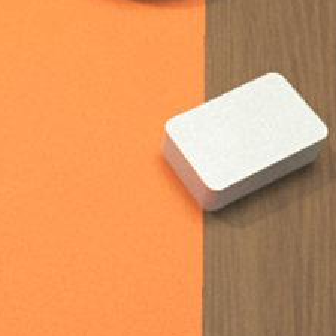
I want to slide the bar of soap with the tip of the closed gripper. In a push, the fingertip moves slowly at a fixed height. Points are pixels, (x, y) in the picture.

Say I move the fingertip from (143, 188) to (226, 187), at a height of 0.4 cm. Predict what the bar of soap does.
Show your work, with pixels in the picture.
In the picture, it goes mostly right.
The center of mass is at (242, 140). Projected to the push's height, it's at (240, 148).
The push's line passes below the center of mass.
Pushing right, below the center of mass, turns it counterclockwise.
Answer: It slides, and turns counterclockwise by about 20° (seen from above).
